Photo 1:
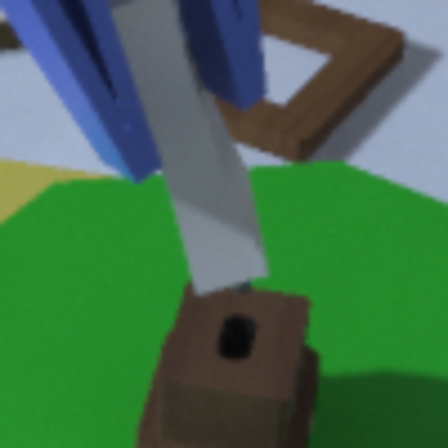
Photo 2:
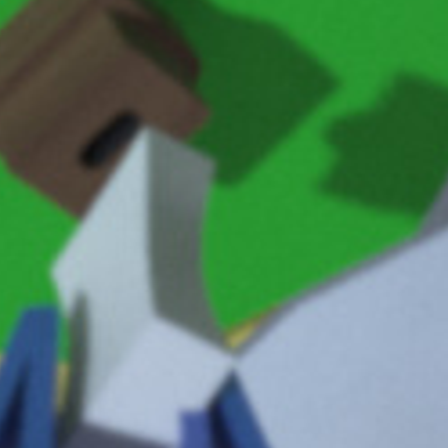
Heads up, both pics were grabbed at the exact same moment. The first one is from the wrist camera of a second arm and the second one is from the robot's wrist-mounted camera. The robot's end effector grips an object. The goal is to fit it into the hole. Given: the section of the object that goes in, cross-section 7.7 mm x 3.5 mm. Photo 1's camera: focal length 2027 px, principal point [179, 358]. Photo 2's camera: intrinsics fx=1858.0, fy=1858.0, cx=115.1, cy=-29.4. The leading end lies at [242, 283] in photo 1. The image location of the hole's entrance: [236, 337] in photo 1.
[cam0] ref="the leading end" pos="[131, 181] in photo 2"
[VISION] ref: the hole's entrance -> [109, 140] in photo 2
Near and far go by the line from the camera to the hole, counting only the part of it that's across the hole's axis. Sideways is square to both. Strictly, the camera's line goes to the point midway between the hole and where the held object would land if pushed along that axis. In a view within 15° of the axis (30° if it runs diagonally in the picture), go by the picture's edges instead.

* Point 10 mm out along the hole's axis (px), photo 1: [244, 262]
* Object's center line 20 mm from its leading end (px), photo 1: [187, 133]
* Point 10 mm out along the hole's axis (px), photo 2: [140, 197]
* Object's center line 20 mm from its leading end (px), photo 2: [133, 285]
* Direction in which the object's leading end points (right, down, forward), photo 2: [0.00, -0.35, 0.94]
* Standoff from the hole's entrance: 7.3 mm
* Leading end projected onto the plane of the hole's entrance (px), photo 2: [109, 140]
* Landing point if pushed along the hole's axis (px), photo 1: [236, 337]
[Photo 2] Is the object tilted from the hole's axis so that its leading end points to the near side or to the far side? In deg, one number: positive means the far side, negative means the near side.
16
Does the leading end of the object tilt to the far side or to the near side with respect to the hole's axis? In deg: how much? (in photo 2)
16° to the far side
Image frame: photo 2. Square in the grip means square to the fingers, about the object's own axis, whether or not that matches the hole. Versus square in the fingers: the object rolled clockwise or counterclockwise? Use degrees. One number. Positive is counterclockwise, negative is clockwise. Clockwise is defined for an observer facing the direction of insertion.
-31
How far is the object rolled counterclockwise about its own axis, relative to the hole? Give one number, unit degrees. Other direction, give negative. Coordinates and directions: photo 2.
16
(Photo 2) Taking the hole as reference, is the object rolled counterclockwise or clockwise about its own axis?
Counterclockwise
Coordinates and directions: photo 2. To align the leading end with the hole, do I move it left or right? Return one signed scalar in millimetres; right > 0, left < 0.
0.0
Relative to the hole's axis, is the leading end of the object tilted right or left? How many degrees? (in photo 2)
12° right
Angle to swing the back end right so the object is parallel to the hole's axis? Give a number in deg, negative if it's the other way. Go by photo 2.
12
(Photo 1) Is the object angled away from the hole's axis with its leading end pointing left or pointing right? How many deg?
20° right
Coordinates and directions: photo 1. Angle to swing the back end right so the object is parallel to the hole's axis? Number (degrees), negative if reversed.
20
